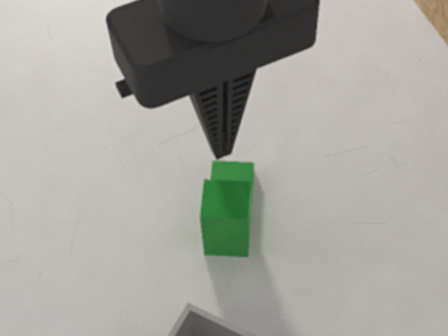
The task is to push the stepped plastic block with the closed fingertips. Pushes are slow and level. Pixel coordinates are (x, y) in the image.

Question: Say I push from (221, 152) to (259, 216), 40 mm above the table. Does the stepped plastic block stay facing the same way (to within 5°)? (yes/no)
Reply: no
